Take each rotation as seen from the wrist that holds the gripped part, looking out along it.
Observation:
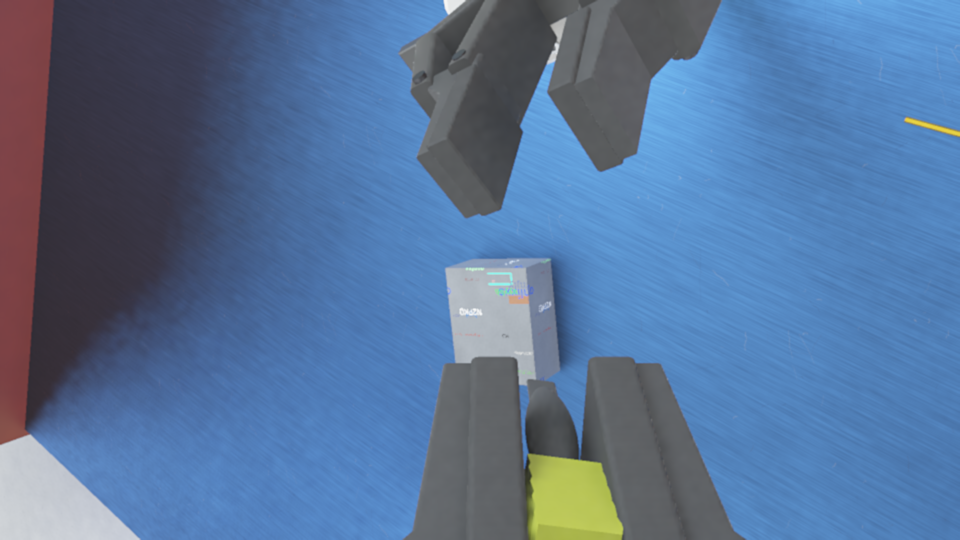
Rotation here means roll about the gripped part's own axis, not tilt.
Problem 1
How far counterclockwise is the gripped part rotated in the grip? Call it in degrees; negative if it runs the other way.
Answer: -8

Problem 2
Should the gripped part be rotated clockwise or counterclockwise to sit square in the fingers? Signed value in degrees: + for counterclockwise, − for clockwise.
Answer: 8
